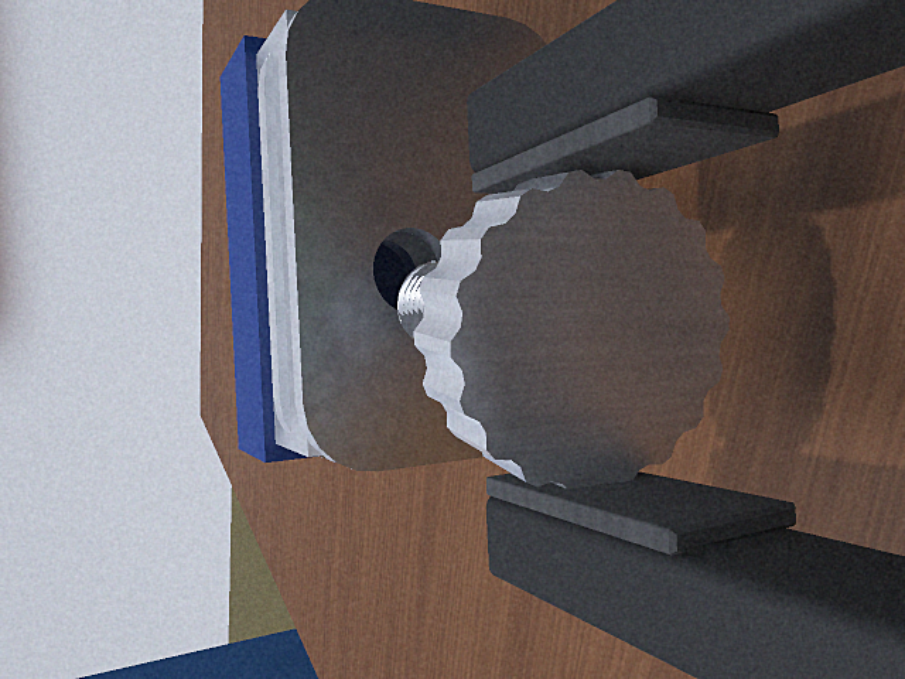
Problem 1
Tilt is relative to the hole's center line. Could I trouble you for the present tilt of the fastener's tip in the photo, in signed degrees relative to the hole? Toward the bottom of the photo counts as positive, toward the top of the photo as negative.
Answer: -6.4°

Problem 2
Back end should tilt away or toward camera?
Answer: away

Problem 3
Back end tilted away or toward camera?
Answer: toward

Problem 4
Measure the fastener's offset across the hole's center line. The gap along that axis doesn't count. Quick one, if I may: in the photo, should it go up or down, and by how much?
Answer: Up, 7 mm

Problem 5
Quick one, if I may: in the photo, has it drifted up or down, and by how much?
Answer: Down, 7 mm

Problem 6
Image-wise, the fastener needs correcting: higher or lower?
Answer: Higher
